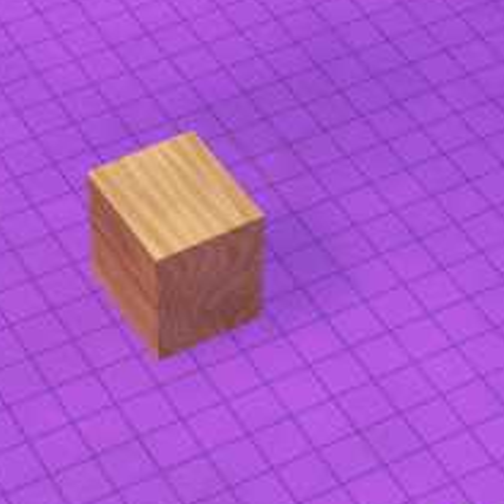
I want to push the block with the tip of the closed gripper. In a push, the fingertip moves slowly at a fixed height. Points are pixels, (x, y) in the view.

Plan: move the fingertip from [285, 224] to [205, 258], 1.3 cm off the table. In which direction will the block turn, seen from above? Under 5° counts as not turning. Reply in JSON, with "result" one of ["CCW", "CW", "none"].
{"result": "none"}
